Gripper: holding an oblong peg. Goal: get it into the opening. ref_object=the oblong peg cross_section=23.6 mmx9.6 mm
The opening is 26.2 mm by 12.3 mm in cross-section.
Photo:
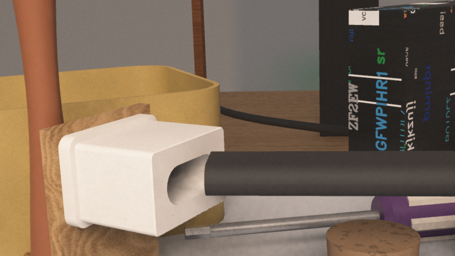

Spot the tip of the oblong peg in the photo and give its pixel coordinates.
[208, 172]

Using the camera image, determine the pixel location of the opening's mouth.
[192, 178]

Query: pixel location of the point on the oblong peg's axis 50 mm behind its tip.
[373, 172]

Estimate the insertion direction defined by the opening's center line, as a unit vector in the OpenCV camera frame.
[-0.85, -0.08, 0.52]

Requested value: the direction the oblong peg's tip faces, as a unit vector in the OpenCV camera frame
[-1.00, 0.01, 0.09]

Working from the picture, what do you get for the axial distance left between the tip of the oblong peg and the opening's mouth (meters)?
0.005 m

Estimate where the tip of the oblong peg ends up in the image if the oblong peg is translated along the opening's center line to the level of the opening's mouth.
[194, 170]

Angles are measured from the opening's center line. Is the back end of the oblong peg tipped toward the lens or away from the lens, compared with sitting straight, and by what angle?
Away from the lens, 25°

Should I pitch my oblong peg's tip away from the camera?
Yes.

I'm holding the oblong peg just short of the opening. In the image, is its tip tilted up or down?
Down

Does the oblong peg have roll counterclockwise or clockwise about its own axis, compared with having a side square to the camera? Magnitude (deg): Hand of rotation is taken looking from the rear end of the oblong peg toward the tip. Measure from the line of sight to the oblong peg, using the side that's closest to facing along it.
counterclockwise, 16 degrees

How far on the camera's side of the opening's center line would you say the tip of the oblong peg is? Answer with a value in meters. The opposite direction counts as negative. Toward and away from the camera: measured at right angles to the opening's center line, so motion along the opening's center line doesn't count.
0.000
